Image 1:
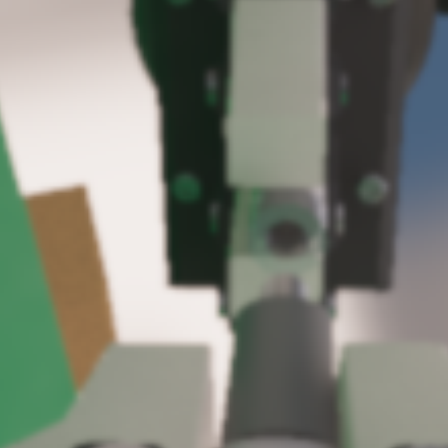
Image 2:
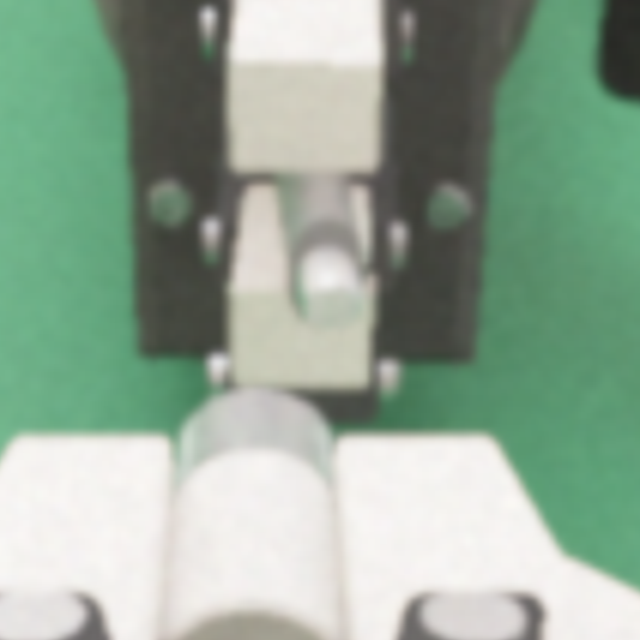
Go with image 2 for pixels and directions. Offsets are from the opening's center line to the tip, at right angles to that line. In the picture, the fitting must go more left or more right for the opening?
More left
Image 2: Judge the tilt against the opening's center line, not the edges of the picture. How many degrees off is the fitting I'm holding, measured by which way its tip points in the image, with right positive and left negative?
2°
